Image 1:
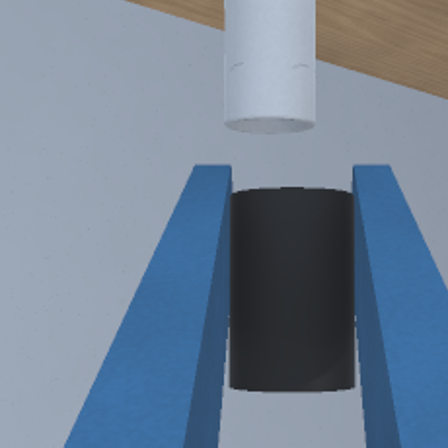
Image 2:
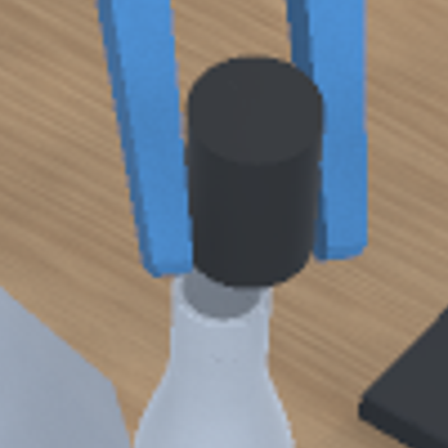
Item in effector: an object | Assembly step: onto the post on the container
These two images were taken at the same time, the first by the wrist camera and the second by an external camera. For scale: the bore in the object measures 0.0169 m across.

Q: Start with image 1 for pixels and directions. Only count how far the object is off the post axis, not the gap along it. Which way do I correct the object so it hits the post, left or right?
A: left
